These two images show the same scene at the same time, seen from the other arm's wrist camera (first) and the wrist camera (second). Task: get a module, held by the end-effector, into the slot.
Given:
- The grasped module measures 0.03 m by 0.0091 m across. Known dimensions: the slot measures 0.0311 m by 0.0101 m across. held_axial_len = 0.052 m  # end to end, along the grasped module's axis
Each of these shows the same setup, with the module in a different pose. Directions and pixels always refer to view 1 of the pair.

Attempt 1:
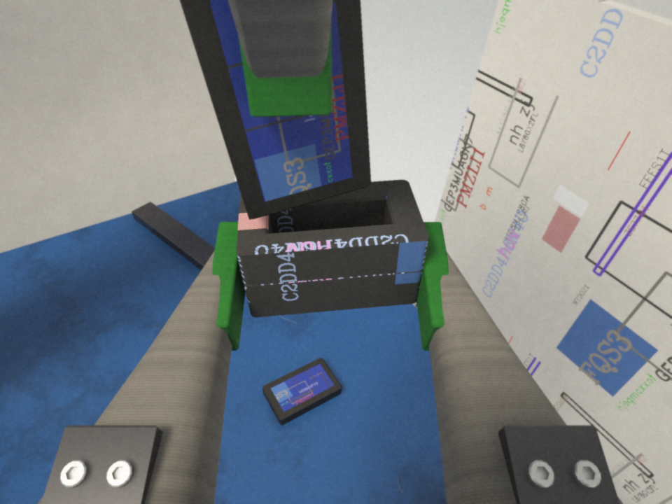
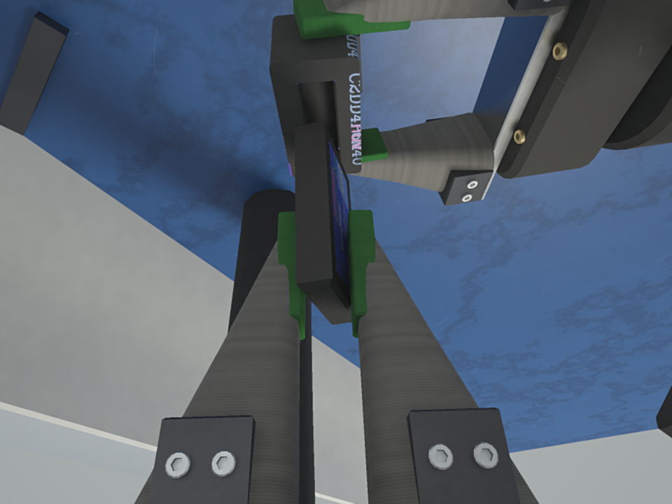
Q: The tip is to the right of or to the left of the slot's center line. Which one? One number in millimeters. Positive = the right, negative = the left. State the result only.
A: -5

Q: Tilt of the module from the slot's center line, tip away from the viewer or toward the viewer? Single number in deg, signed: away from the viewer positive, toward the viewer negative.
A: 1

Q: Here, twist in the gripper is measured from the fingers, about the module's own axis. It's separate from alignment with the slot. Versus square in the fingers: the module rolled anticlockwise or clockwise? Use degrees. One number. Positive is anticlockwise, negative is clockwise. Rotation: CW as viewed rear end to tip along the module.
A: 15
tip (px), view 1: (307, 195)
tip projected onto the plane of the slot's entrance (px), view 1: (308, 216)

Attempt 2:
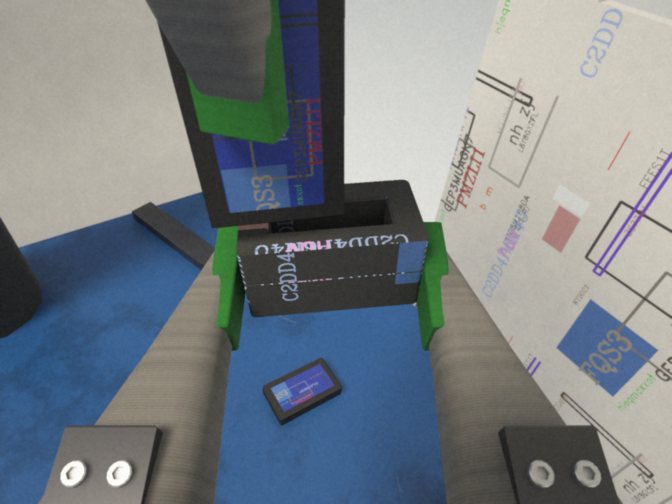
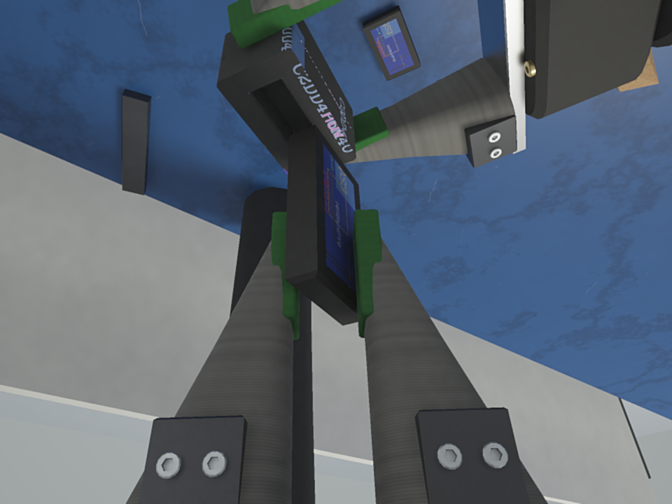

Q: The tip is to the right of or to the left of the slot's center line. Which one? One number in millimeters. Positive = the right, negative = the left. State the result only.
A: -12

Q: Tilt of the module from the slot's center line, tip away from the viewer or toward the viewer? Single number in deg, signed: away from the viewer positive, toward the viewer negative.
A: 0

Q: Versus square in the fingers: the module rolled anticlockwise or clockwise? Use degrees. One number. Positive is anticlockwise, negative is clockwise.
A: 27
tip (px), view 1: (278, 212)
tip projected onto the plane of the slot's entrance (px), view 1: (280, 232)

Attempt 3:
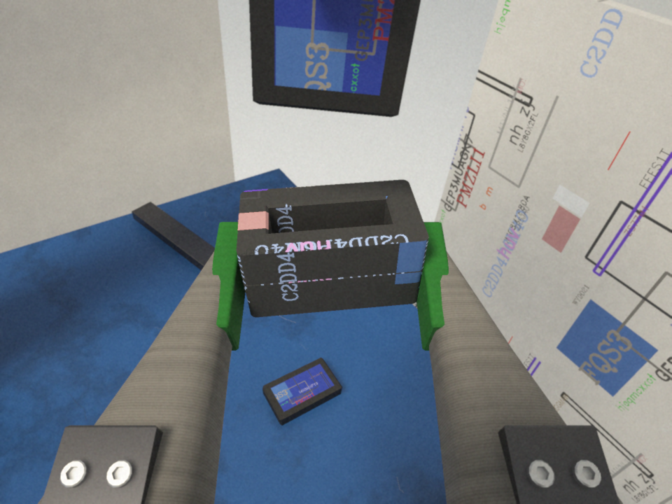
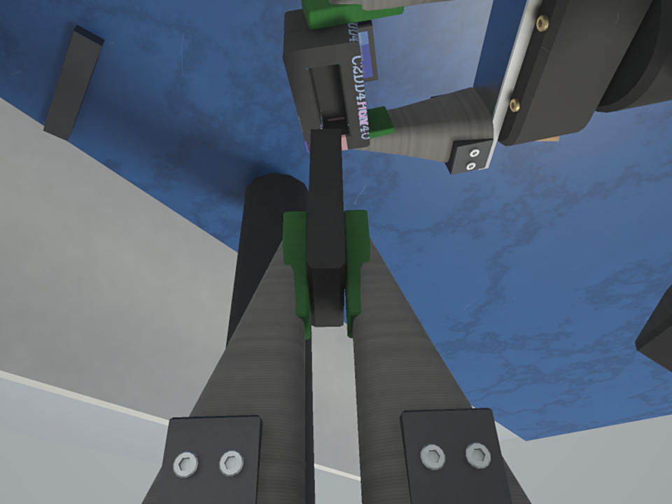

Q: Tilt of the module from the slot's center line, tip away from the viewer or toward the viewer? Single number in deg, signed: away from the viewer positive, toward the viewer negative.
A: -1

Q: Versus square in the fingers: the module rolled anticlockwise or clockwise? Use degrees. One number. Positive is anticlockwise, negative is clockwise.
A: 0
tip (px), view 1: (326, 103)
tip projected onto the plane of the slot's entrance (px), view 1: (329, 208)

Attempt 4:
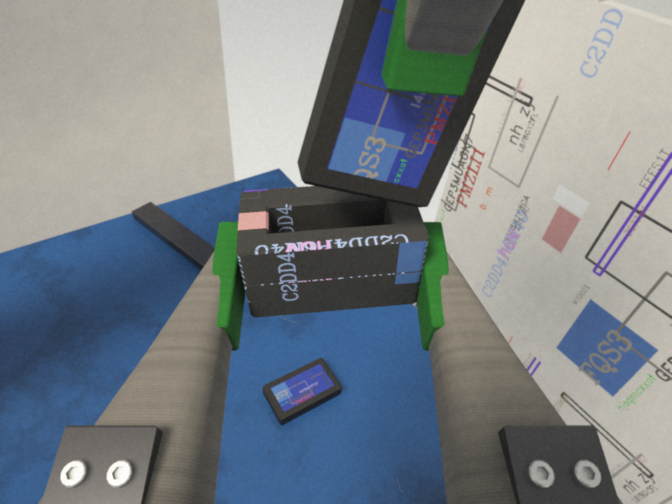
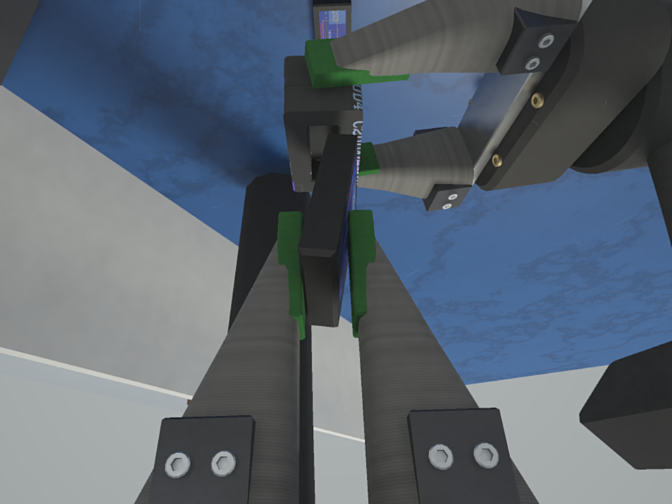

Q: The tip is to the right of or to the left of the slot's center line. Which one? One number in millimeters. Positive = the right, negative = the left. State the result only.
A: 8

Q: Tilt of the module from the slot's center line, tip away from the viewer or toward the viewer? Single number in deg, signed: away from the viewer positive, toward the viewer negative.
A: -12

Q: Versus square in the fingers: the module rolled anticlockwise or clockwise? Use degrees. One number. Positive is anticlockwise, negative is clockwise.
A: 1
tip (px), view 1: (361, 189)
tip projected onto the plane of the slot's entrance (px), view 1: (359, 228)
